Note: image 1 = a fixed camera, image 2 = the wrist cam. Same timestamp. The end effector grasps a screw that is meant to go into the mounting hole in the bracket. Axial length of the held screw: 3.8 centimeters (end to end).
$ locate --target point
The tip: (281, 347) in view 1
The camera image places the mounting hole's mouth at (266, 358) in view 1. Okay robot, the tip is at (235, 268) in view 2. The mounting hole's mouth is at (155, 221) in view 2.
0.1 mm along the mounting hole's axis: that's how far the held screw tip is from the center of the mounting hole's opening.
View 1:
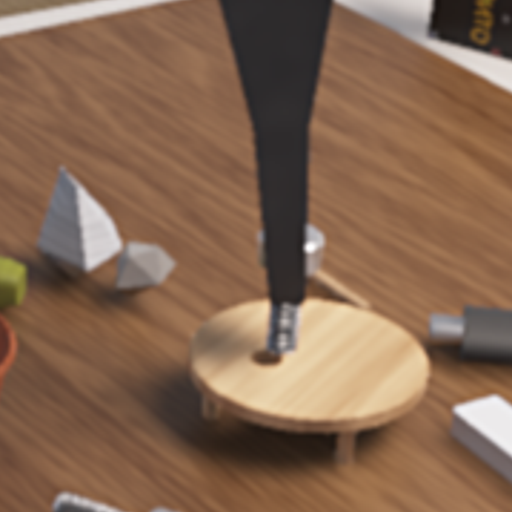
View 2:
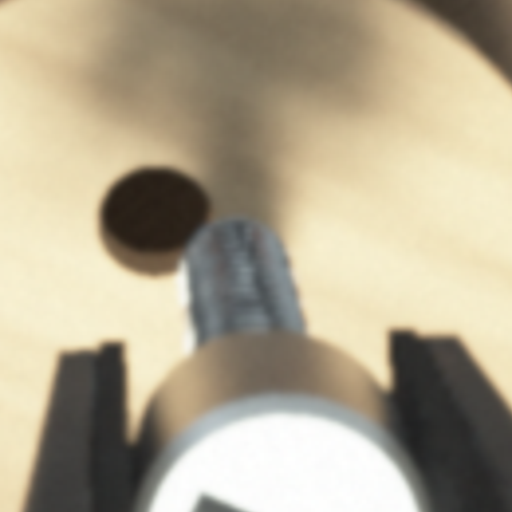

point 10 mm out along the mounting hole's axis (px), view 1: (269, 329)
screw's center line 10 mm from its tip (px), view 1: (284, 319)
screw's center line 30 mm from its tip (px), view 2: (270, 467)
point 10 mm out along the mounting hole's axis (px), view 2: (158, 274)
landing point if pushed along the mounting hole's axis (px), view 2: (235, 267)
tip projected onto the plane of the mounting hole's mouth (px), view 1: (281, 348)
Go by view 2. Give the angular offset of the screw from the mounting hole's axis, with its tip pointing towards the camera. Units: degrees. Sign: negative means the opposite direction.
0
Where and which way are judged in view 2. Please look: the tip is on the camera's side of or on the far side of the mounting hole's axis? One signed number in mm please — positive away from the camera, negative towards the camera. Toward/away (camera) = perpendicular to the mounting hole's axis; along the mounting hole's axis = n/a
5.0
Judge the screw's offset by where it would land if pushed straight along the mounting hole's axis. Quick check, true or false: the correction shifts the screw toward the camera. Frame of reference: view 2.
True
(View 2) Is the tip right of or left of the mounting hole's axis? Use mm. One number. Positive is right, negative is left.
6.4
